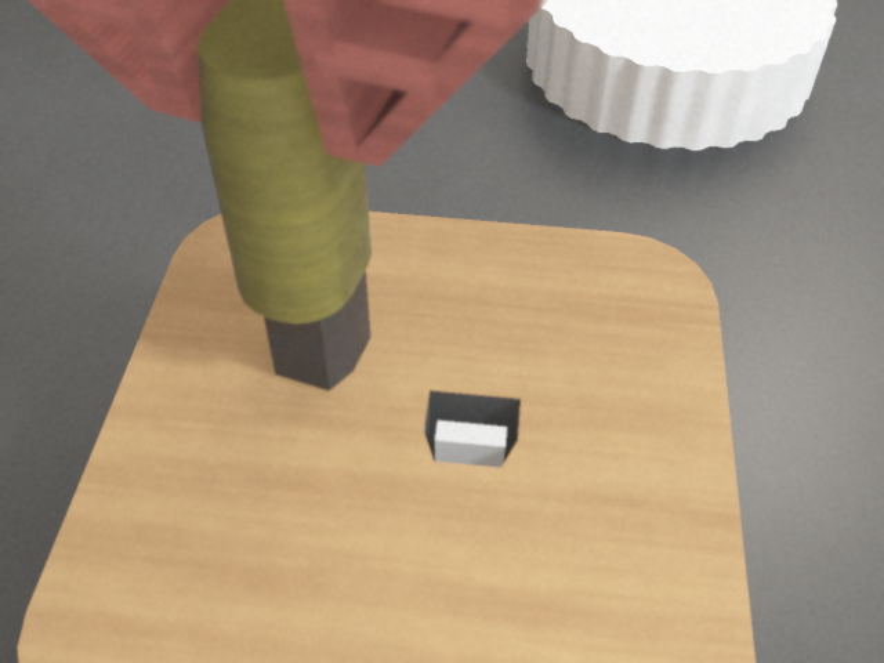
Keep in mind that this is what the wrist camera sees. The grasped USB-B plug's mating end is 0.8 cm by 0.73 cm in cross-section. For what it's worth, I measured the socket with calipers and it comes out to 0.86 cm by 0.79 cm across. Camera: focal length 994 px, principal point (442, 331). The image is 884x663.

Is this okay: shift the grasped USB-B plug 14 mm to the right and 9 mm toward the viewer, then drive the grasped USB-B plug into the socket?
Not yet. Swing the grasped USB-B plug's back end 2.0° away from the viewer, pivoting on its tip. Turn it 13.4° anticlockwise, as seen from its back end. Then make that move, and slide it straight in.
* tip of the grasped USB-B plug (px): (318, 355)
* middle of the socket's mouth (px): (471, 428)
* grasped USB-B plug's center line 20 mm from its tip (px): (296, 203)
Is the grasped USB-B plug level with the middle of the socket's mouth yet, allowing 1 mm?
yes
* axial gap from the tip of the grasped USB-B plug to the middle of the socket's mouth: 0 mm
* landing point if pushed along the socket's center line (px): (318, 357)
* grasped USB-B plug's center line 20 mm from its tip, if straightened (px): (298, 197)
